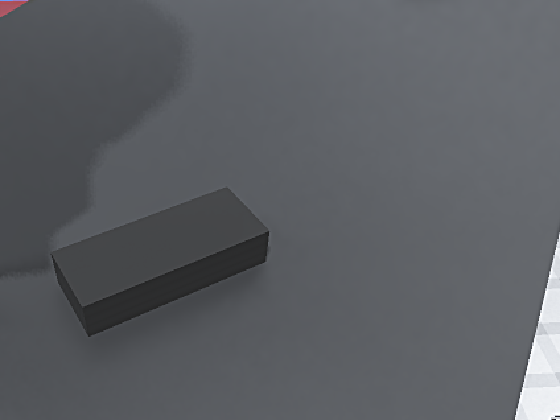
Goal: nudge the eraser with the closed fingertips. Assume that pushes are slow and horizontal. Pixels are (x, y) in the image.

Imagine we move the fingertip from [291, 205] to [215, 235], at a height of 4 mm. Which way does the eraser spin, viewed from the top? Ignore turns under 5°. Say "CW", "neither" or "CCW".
neither
